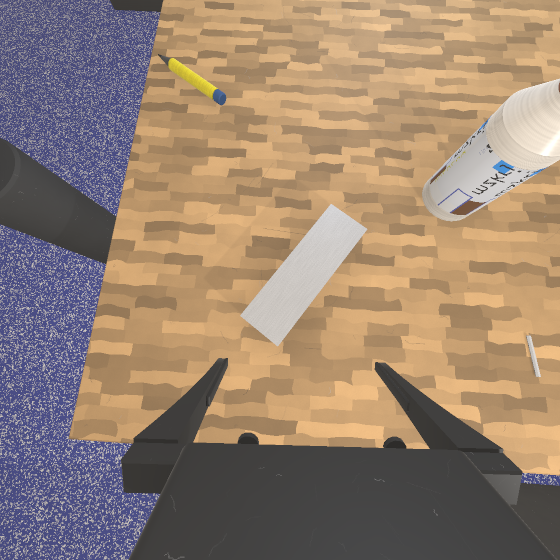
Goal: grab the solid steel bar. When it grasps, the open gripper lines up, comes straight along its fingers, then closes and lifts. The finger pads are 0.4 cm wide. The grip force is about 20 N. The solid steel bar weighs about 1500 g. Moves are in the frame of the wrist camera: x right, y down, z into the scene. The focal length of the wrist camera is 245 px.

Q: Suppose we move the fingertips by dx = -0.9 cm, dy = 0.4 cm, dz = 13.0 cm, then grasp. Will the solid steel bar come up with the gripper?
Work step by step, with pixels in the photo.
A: Open fingertips: [246, 322] and [315, 323]
Their height above the table: 0.7 cm
Way in: clear.
The fingers overlap it by 2.6 cm from their tips.
They meet a corner or a slope.
That's too steep for friction to hold.
Answer: No.

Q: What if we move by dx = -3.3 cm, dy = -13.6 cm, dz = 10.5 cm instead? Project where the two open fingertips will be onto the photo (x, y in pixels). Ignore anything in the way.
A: [215, 172] and [292, 173]

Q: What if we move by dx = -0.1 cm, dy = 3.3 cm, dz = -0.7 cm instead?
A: [223, 442] and [379, 446]

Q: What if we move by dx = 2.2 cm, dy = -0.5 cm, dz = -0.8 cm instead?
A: [274, 356] and [431, 360]

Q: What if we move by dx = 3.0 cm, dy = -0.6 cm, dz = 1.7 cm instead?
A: [290, 341] and [419, 344]
